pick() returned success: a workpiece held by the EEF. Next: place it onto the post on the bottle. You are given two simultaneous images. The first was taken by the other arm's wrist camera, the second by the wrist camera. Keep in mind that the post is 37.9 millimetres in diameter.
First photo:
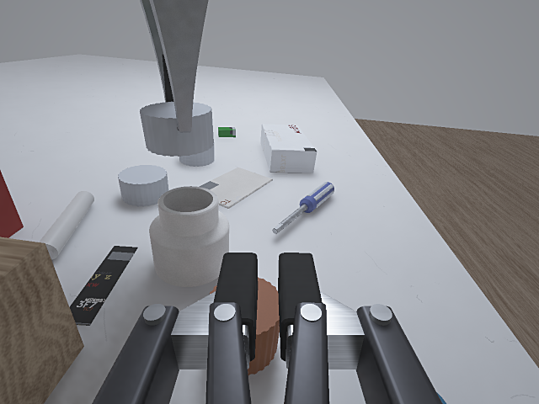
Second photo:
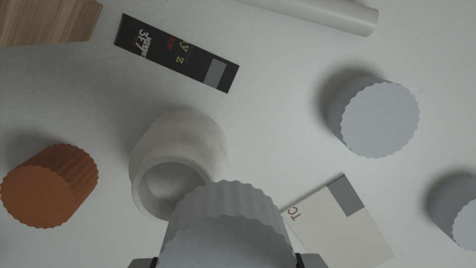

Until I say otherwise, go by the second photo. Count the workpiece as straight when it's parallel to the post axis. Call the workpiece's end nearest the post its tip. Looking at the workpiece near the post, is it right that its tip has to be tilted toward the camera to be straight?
Yes

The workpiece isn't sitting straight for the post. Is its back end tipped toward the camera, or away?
Toward

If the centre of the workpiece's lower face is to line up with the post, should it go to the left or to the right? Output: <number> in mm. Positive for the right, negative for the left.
-24.1
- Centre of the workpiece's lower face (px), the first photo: [180, 144]
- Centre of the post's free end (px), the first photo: [188, 199]
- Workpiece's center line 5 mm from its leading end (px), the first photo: [180, 136]
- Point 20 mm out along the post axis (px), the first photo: [186, 170]
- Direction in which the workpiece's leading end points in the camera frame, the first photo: [-0.04, 0.86, 0.51]
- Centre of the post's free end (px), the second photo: [172, 192]
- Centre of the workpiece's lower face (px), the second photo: [226, 232]
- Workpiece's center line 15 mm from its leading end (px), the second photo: [226, 259]
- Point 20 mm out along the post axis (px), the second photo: [164, 218]
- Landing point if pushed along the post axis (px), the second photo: [225, 193]
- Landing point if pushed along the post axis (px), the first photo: [183, 182]
